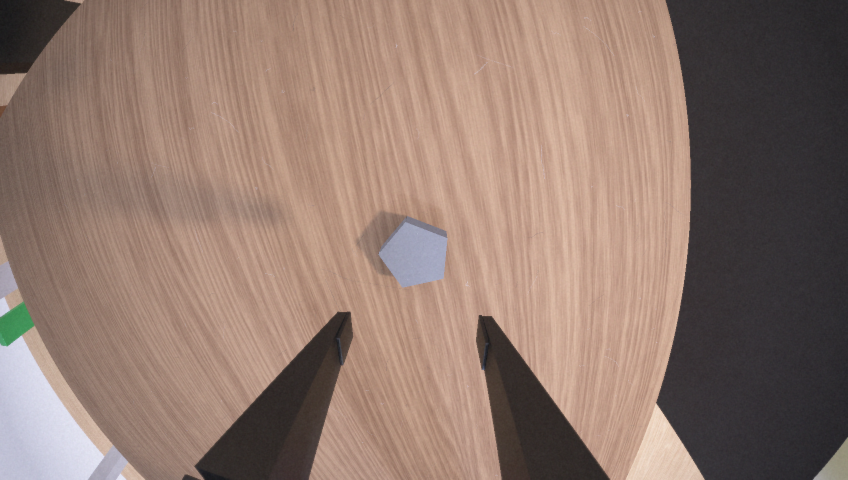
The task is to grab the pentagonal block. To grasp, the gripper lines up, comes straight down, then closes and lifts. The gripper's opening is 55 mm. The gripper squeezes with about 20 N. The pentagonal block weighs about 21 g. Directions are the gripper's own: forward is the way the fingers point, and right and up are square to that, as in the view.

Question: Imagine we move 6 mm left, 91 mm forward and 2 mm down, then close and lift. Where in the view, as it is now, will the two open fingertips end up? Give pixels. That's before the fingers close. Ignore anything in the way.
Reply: [371, 253] and [450, 255]

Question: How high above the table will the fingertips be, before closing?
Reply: 8 mm

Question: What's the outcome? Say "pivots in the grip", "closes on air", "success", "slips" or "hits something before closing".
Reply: success
